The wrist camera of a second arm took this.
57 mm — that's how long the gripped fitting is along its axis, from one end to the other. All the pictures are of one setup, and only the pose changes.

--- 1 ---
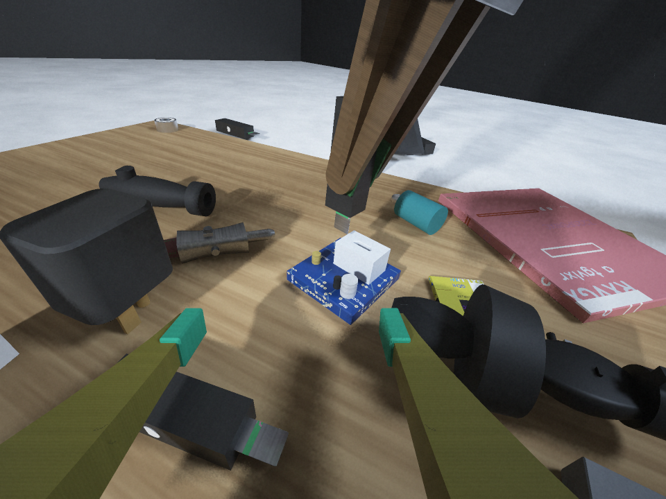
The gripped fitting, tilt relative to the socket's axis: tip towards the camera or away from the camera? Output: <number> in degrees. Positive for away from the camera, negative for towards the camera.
0
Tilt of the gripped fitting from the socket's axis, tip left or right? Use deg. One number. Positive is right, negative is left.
-1
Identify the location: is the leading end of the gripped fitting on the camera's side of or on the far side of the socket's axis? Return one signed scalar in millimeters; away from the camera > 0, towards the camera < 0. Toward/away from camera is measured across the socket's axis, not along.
+7
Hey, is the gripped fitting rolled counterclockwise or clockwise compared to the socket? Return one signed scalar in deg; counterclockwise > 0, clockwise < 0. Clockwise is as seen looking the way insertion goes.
0
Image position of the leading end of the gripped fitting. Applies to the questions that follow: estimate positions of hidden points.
(341, 230)
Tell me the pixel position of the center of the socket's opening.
(363, 245)
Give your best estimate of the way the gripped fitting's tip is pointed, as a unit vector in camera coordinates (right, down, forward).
[-0.10, 0.80, 0.60]

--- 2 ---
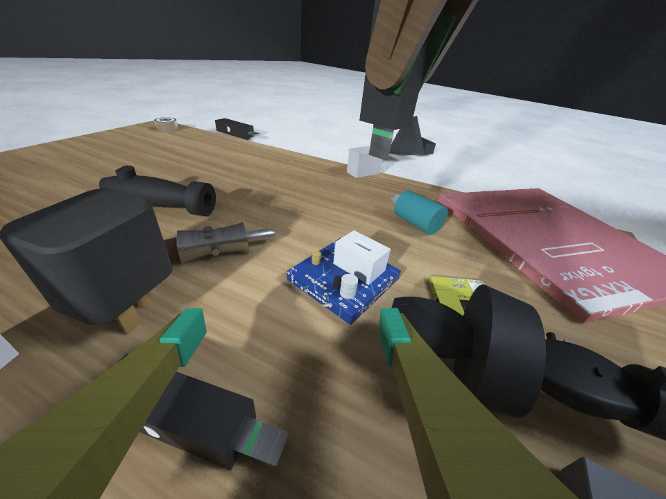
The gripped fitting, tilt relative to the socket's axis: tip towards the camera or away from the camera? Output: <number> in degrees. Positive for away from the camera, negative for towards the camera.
0
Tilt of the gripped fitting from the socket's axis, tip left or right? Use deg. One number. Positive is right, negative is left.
0
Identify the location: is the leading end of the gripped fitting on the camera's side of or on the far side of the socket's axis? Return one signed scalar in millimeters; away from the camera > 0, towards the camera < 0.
0
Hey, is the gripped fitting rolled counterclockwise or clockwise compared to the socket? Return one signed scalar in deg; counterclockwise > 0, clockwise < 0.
0
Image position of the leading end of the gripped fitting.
(379, 157)
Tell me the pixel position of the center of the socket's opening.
(363, 245)
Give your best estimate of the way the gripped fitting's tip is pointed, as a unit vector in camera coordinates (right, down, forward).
[-0.07, 0.80, 0.60]

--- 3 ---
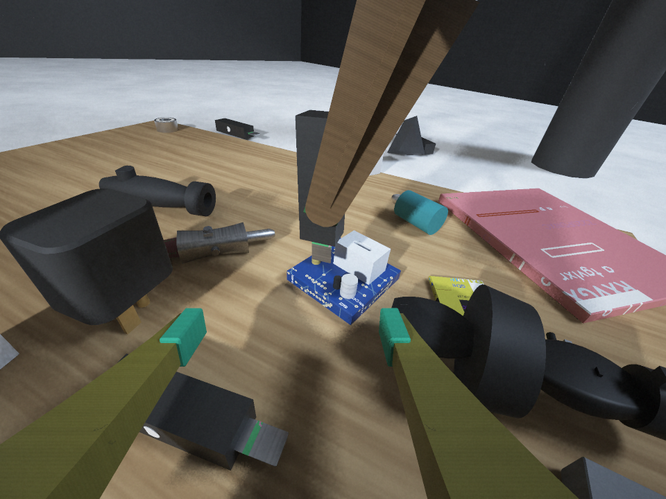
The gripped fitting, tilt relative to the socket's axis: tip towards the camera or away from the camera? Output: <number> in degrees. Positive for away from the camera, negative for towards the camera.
-2
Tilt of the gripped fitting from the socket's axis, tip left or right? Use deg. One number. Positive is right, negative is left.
+3
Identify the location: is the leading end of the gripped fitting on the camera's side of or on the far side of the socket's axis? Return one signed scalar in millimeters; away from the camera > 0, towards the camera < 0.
-16
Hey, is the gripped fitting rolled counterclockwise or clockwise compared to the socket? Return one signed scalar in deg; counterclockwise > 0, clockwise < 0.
+21
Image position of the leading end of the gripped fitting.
(321, 260)
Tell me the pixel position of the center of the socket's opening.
(363, 245)
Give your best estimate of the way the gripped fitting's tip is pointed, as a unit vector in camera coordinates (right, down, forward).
[-0.02, 0.82, 0.57]

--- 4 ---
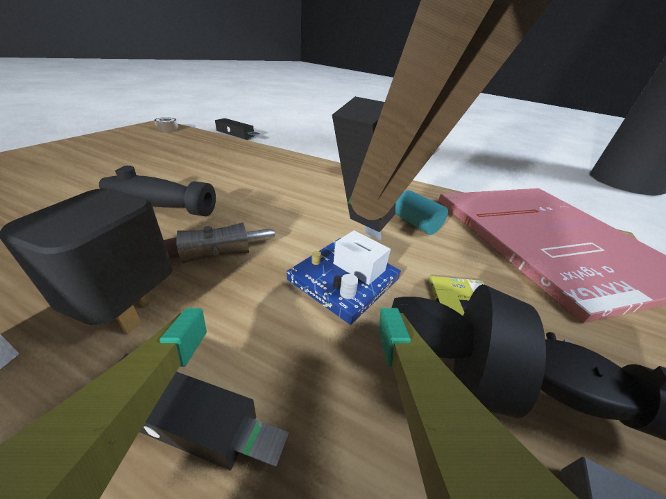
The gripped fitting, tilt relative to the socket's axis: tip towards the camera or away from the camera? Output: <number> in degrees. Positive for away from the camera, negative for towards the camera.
+18
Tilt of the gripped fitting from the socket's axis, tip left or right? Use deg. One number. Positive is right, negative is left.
+11
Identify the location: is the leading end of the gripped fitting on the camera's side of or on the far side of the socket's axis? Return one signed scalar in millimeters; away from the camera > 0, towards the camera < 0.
-2
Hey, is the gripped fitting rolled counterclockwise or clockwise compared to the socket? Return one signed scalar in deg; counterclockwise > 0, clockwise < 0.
0
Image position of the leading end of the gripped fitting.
(374, 235)
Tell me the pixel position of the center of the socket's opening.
(363, 245)
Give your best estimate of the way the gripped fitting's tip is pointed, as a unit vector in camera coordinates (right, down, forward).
[0.18, 0.61, 0.77]

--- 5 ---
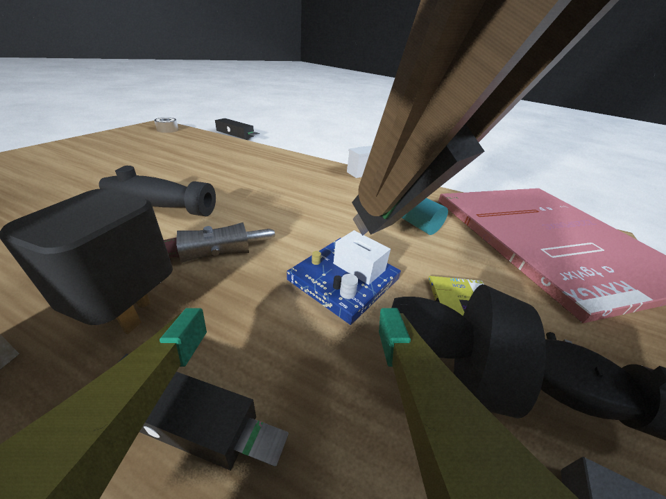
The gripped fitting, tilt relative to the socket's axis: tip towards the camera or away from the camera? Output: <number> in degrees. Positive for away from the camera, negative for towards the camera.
+28
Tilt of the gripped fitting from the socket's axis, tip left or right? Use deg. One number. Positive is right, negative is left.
-21
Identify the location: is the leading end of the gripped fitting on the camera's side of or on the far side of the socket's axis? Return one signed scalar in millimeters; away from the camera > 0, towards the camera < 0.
-6
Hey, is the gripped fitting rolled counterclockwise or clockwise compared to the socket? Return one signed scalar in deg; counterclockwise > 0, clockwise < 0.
-12
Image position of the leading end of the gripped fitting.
(358, 226)
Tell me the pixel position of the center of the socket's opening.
(363, 245)
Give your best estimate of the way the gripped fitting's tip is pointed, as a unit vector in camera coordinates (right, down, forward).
[-0.33, 0.34, 0.88]

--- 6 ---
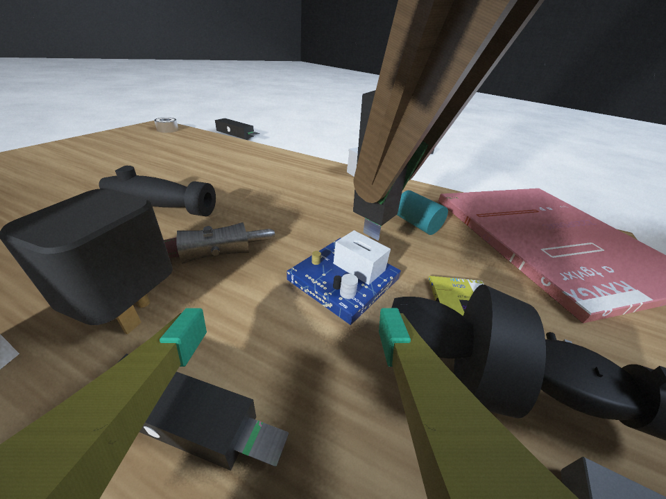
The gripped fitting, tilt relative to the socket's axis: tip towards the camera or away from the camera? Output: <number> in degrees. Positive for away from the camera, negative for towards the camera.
+6
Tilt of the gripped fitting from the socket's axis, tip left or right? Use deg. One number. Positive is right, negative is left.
+3
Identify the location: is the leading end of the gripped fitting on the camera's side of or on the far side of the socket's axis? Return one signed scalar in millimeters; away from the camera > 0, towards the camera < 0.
-2
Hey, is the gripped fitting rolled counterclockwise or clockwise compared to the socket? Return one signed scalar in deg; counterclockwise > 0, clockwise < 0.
-2
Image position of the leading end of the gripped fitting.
(371, 235)
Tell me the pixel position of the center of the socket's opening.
(363, 245)
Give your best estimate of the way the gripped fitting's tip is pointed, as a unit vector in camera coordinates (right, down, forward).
[-0.01, 0.75, 0.67]
